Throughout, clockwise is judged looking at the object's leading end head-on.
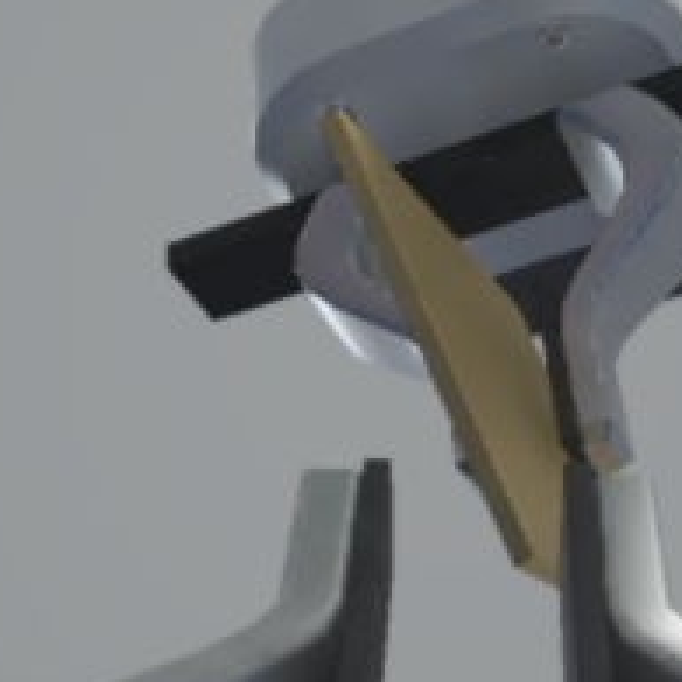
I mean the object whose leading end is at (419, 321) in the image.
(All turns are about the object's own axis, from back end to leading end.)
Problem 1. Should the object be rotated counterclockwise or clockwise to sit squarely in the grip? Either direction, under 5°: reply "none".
clockwise
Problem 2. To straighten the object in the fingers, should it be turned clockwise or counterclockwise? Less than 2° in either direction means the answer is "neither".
clockwise
